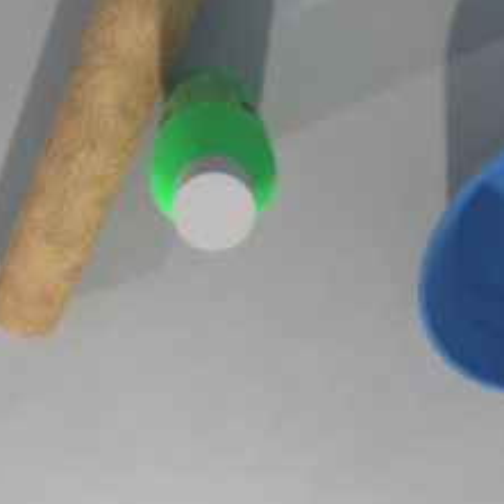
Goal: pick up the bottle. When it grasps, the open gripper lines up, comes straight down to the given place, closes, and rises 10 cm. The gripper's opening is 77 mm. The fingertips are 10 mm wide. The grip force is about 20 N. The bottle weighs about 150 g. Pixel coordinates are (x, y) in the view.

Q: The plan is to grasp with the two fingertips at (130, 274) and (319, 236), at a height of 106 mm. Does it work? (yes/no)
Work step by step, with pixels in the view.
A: Way in: clear.
Between the pads: nothing. They close 7 mm to the side of it.
Answer: no
